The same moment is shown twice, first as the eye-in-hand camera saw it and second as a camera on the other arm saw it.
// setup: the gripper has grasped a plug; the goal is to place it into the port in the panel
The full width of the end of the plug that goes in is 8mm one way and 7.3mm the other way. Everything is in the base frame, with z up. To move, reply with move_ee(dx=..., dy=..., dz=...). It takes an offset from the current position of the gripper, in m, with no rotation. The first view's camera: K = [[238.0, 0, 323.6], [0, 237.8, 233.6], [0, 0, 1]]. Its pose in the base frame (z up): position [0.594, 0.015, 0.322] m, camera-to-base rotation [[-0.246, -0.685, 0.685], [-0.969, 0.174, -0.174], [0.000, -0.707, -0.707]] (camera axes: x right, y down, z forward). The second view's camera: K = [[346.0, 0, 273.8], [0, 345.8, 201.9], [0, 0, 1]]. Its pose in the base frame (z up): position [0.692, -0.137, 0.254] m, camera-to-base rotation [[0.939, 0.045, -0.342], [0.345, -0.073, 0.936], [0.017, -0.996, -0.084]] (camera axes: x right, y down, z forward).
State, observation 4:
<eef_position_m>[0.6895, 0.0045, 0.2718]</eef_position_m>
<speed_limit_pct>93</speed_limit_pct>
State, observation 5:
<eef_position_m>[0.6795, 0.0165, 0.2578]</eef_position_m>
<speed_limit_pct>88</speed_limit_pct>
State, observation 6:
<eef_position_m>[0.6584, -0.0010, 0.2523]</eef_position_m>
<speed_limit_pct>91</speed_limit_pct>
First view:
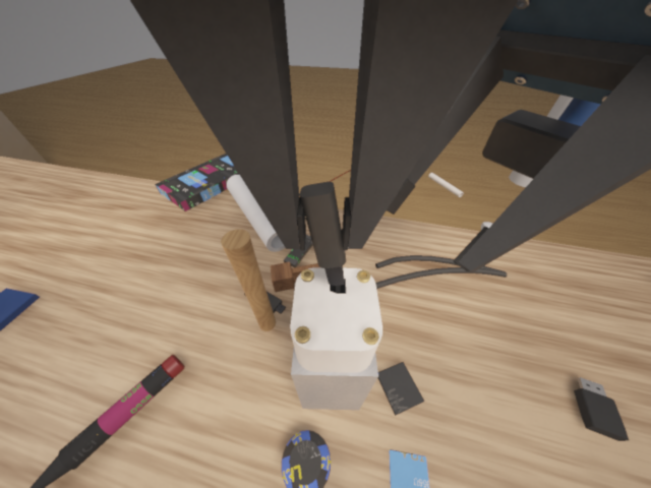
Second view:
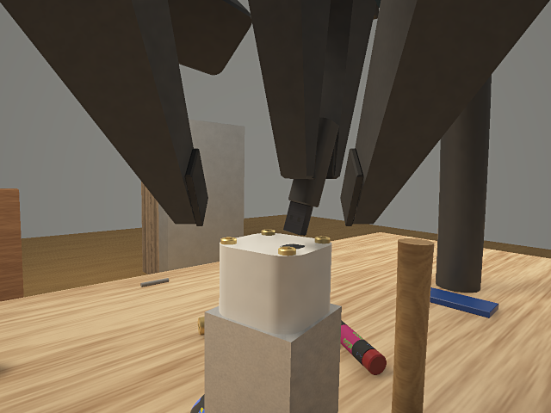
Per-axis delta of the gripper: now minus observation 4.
[-0.0311, -0.0055, -0.0195]

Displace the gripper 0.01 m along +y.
move_ee(dx=0.0000, dy=0.0100, dz=0.0000)
